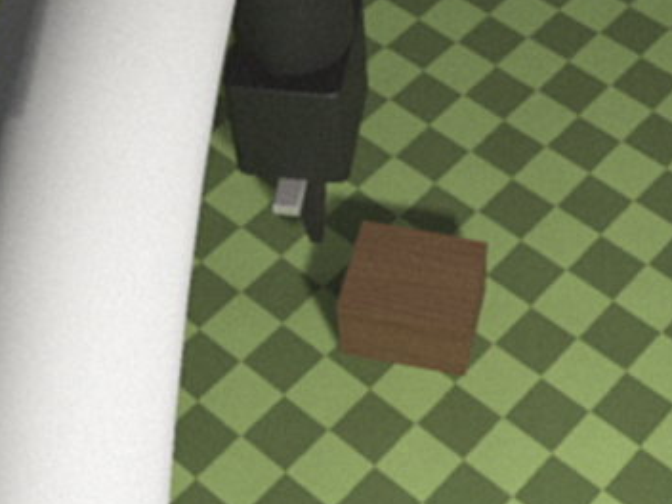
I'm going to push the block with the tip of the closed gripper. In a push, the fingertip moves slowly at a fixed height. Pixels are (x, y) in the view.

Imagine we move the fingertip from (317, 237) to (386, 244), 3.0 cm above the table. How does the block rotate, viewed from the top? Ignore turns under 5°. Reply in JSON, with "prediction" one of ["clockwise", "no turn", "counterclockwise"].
{"prediction": "clockwise"}
